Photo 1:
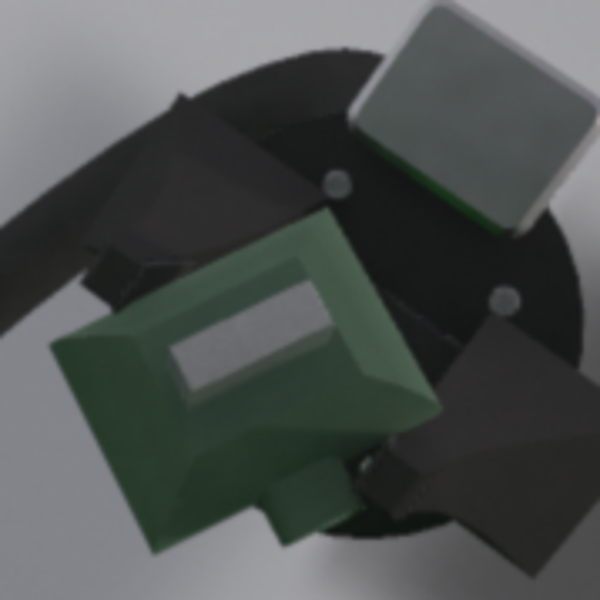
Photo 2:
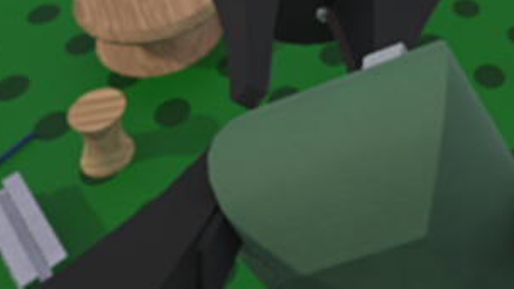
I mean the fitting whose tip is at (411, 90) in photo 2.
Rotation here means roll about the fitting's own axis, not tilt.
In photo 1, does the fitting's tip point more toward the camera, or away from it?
toward
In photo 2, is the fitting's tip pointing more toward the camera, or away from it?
away
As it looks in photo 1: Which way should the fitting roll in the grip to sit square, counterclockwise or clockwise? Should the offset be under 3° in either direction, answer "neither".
counterclockwise
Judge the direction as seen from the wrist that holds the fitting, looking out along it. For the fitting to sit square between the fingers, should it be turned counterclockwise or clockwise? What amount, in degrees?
clockwise, 25°
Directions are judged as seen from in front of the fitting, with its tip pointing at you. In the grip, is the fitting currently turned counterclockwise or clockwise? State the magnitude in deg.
clockwise, 25°
